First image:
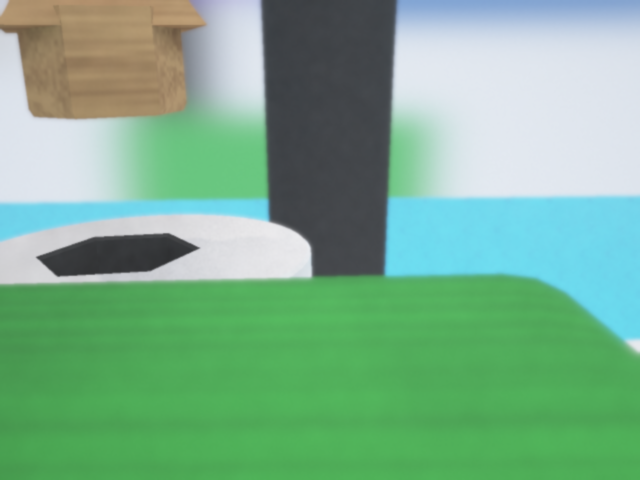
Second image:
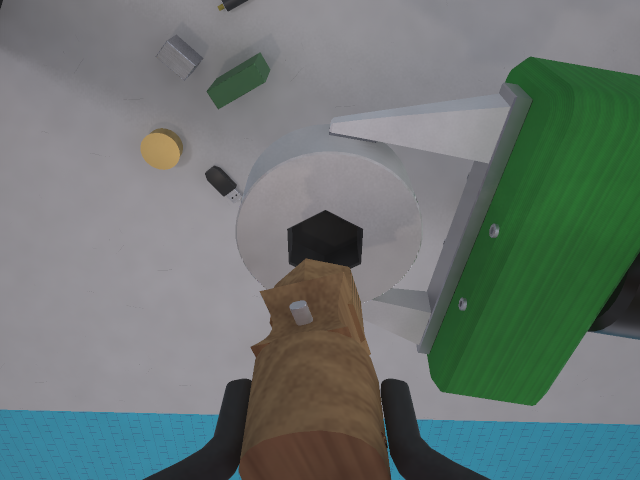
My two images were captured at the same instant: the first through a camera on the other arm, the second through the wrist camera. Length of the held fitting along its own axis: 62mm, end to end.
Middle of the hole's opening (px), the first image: (119, 252)
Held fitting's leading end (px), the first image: (111, 113)
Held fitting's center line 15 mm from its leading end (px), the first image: (102, 29)
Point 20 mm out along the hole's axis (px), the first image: (107, 150)
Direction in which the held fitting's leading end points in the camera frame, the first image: [0.02, 0.96, 0.27]
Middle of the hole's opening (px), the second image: (325, 246)
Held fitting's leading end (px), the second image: (318, 291)
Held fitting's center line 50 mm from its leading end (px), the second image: (317, 430)
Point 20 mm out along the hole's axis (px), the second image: (325, 280)
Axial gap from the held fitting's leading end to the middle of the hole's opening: 26.5 mm
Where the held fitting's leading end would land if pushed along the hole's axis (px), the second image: (318, 244)
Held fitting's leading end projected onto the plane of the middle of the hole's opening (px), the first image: (127, 248)
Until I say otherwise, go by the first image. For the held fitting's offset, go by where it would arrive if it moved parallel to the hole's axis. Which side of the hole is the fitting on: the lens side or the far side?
the far side
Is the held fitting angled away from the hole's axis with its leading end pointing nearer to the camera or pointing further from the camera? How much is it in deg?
0°
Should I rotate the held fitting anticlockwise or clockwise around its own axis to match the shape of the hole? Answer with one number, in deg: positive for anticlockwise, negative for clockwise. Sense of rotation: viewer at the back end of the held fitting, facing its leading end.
-16
